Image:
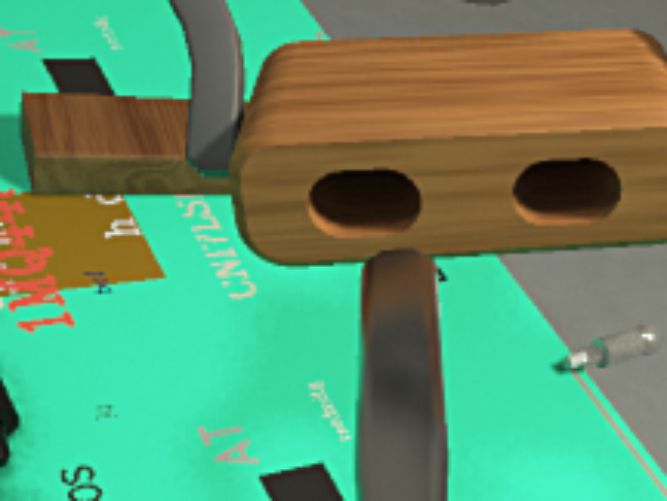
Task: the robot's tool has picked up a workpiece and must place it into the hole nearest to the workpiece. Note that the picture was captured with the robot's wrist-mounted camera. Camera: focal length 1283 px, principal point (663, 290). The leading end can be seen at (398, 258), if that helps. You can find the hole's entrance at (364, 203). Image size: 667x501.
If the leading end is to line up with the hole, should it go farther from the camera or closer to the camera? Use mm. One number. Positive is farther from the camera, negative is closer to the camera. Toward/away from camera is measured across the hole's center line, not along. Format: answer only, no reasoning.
-2.0

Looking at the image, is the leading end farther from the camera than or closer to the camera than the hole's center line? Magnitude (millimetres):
Farther, 2.0 mm
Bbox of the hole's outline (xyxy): [307, 168, 421, 237]
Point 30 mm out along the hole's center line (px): (356, 296)
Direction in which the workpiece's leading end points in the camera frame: [-0.18, -0.51, 0.84]
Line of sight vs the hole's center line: 25°
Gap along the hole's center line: 13.9 mm
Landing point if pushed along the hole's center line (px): (400, 217)
